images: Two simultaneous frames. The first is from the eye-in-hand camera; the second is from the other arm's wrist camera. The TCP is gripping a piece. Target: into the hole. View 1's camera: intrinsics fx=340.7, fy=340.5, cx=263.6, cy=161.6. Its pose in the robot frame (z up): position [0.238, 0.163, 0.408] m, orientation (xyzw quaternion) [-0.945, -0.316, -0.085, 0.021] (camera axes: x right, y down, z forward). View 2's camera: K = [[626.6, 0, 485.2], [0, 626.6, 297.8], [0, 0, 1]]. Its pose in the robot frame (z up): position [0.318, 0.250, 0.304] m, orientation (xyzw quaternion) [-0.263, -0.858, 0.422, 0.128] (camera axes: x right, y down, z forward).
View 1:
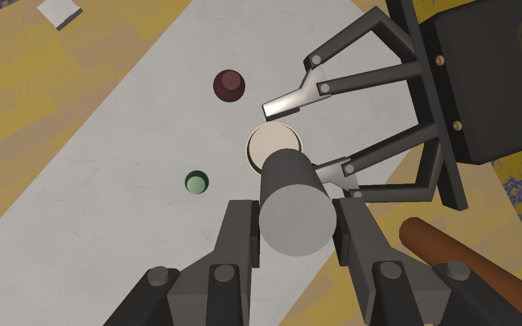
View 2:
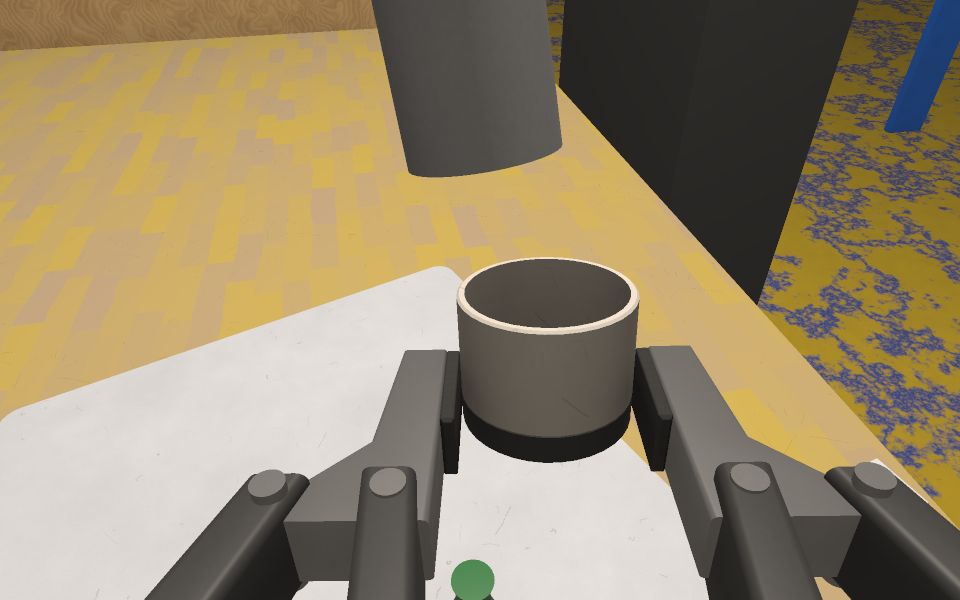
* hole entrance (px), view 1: (274, 151)
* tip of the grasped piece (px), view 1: (287, 174)
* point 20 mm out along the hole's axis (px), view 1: (274, 154)
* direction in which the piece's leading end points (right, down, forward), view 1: [0.01, -0.24, 0.97]
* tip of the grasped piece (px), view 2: (484, 155)
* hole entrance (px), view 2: (546, 289)
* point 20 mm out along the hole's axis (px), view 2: (547, 169)
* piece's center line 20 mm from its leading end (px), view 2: (459, 7)
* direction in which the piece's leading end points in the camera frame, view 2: [0.17, 0.90, 0.39]
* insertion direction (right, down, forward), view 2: [0.03, 0.90, 0.42]
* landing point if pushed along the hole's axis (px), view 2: (489, 297)
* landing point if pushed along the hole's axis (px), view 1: (285, 167)
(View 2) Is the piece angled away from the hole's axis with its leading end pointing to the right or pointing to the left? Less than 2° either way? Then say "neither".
right
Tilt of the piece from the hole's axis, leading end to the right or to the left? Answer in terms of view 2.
right
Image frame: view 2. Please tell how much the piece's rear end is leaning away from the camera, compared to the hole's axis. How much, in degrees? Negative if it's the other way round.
1
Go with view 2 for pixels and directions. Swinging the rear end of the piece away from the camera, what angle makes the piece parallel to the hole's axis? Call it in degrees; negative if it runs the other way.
-1
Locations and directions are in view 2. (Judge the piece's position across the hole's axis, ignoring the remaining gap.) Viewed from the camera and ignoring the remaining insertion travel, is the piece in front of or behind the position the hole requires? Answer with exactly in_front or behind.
in_front
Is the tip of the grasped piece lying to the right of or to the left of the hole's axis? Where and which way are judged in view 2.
left
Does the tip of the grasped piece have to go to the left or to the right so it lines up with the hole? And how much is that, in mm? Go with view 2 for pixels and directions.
right, 9.4 mm
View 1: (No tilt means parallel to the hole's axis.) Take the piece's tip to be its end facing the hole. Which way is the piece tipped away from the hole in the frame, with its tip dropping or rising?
rising
